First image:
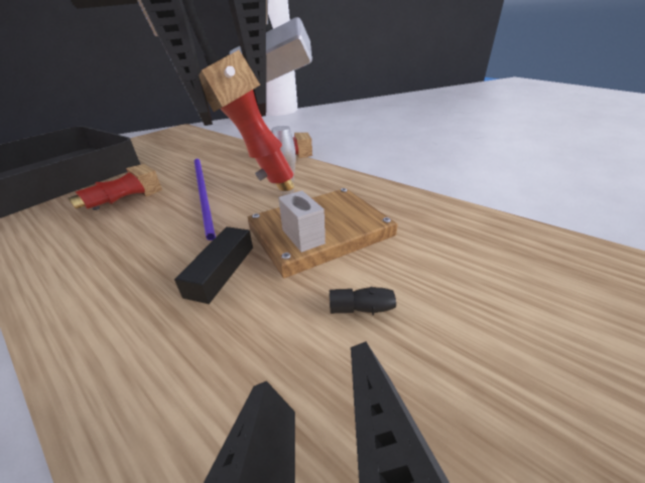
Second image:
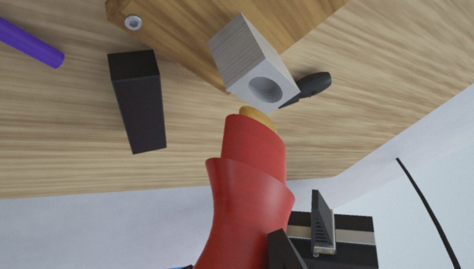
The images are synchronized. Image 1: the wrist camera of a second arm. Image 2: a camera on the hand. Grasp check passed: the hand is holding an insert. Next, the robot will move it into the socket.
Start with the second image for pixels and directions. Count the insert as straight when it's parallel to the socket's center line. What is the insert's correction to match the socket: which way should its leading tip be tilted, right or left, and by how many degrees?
Left, 23 degrees

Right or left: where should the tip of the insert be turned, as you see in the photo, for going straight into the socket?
left

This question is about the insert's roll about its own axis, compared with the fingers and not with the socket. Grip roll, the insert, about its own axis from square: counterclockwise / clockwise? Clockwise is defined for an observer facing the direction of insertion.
counterclockwise

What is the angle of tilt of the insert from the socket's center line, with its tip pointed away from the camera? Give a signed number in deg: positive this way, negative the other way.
+8

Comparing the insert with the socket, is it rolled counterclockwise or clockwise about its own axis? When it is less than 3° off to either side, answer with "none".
none
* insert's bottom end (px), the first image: (286, 187)
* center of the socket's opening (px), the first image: (300, 203)
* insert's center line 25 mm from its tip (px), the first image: (264, 149)
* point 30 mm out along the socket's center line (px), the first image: (296, 155)
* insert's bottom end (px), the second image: (258, 120)
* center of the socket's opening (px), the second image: (266, 90)
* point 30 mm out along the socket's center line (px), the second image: (300, 157)
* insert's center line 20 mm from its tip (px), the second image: (255, 171)
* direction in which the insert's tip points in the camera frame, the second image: [0.09, -0.85, 0.52]
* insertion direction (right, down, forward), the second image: [-0.33, -0.81, 0.49]
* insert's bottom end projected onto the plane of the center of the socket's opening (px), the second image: (248, 97)
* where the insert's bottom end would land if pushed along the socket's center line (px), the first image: (288, 203)

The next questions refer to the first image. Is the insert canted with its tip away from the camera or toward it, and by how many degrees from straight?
Tip toward the camera, 6°
